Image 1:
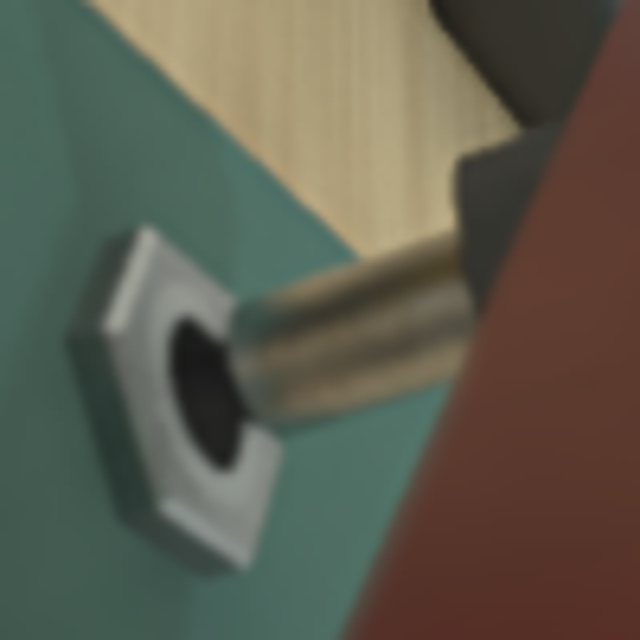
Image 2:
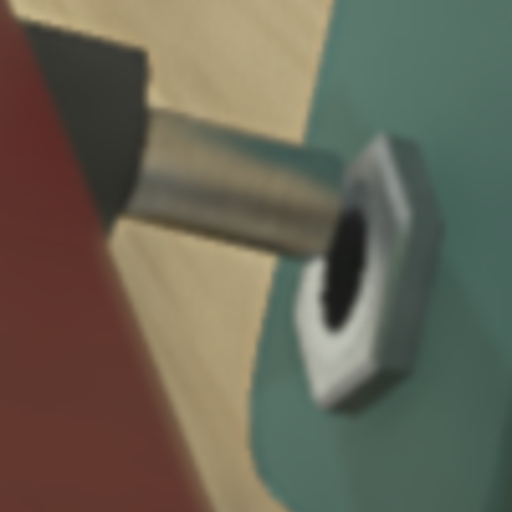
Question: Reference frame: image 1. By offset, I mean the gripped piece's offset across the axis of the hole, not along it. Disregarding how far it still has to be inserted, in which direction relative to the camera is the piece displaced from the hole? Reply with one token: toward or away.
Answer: away

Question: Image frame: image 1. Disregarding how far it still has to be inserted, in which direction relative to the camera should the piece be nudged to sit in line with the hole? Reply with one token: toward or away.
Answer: toward

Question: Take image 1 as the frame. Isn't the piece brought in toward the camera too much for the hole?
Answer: No

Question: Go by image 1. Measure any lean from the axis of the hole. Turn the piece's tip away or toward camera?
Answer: away

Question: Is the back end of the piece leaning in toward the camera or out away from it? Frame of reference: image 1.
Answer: away

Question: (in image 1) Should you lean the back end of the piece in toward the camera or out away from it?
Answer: toward
